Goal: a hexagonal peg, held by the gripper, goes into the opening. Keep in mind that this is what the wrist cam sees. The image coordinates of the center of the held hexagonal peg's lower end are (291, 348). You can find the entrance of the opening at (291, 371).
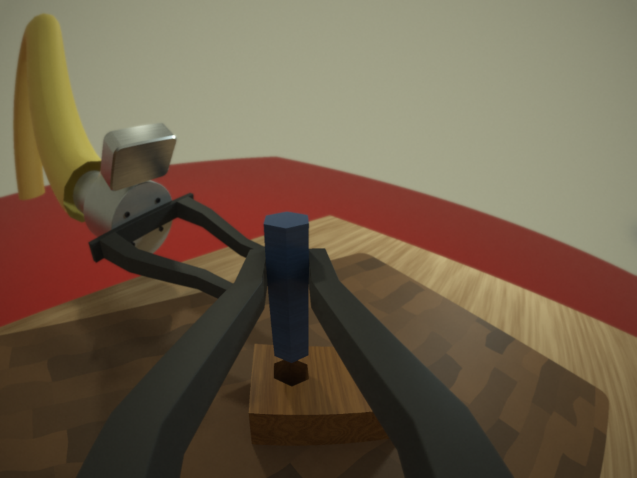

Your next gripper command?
Tilt the hexagonal peg's upper end 6° right, pivoting on its bottom. Shift the hexagonal peg 0.9 mm right and 3.6 mm closer to the camera. Then slide it straight in.
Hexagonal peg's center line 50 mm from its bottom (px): (287, 255)
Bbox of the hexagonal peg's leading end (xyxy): [274, 336, 308, 362]
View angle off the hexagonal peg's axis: 45°
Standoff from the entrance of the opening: 12.4 mm
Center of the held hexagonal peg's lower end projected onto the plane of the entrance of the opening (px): (289, 365)
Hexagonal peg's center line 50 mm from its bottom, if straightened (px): (301, 255)
